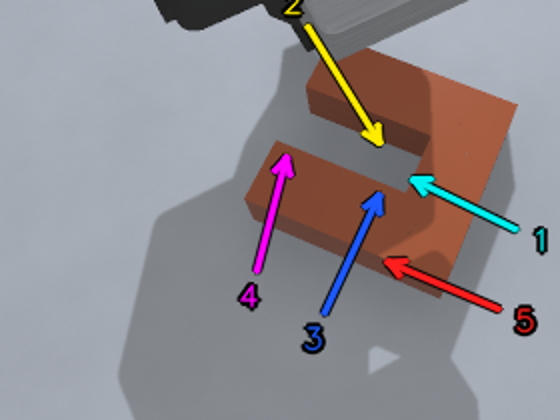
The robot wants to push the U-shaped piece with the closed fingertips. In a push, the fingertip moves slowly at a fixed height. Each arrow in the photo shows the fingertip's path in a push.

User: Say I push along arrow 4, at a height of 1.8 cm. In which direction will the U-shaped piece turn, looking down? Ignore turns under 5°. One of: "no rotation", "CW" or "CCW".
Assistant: CW
